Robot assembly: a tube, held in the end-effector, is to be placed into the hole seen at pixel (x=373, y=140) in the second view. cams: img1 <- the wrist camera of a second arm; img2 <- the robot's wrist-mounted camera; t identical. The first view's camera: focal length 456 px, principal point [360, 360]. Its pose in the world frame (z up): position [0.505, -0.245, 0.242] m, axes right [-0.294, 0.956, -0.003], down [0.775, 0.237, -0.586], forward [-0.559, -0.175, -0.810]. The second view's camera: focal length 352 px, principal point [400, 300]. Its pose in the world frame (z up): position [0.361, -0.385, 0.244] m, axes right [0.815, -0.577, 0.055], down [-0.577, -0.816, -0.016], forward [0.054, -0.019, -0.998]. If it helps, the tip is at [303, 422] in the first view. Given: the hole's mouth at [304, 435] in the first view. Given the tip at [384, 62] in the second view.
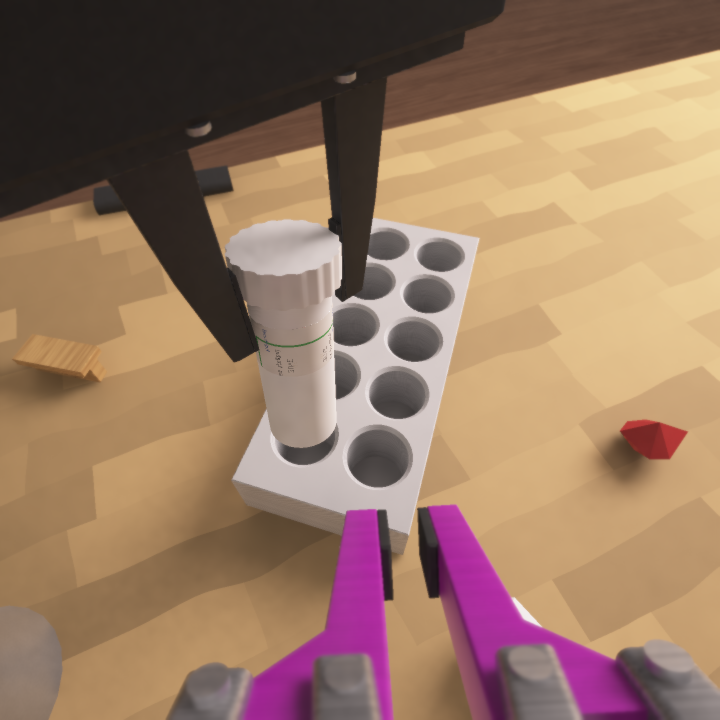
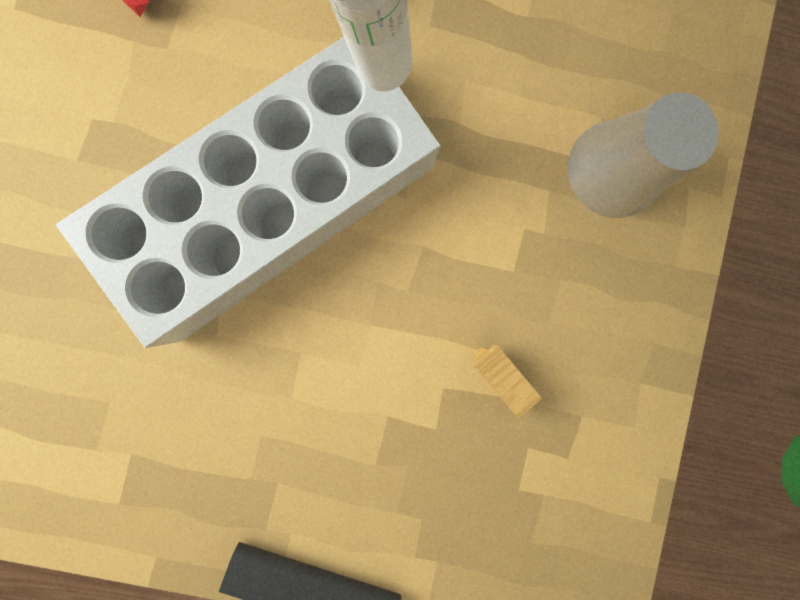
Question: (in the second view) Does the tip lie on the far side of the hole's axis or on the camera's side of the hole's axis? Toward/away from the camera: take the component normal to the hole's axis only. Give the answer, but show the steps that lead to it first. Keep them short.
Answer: The second view: tip at [384, 62], hole at [373, 140]
The first view: tip at [303, 422], hole at [304, 435]
Let g be the gap along the axis, d the offset away from the second view's camera, and s the offset to the right in the second view
s ≈ 6.2 mm
In the second view it looks 33.4 mm out along the axis: 0.43 g + 0.9 d - 0.03 s = 33.4
In the first view it looks 4.9 mm out along the axis: 0.46 g - 0.82 d - 0.35 s = 4.9
Solving: g = 44.2 mm, d = 16.2 mm
Final answer: Far side
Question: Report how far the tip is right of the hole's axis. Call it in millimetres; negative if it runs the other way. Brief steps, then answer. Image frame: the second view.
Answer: Tip at [384, 62], hole at [373, 140]
Gap along the axis ≈ 44.4 mm
Pushed straight in, it lands at [383, 113]
Its miss has a component of 10.4 px right
Scale that way ≈ 1.68 px/mm
Offset = 10.4 / 1.68 = 6.2 mm
Final answer: 6.2
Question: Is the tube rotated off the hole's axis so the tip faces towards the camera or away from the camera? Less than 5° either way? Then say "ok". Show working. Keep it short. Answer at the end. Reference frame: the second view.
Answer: Tip at [384, 62]
30 mm back along its center line: [374, 21]
If it were straight, that would be at [385, 8]
The difference has a component of 11.9 px towards the camera
At about 2.56 px/mm, that's 11.9 / 2.56 = 4.6 mm
Its top leans asin(4.6 / 30) = 9° that way, so its tip points away from the camera
Final answer: Away
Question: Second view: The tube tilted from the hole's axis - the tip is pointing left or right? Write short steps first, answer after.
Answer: Tip at [384, 62]
30 mm back along its center line: [374, 21]
If it were straight, that would be at [385, 8]
The difference has a component of 10.7 px left
At about 2.6 px/mm, that's 10.7 / 2.6 = 4.1 mm
Its top leans asin(4.1 / 30) = 8° that way, so its tip points right
Final answer: Right
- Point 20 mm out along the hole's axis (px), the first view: [300, 415]
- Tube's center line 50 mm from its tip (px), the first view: [292, 322]
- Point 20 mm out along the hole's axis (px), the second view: [372, 123]
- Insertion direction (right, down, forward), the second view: [-0.06, 0.02, 1.00]
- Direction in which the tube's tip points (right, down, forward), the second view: [0.08, -0.14, 0.99]
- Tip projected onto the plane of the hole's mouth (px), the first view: [313, 466]
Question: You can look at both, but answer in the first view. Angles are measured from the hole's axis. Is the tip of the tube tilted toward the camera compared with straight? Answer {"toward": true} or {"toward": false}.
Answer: {"toward": true}
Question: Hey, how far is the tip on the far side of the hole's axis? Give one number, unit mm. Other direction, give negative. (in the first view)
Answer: -17.4
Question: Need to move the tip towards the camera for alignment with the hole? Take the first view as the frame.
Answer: No
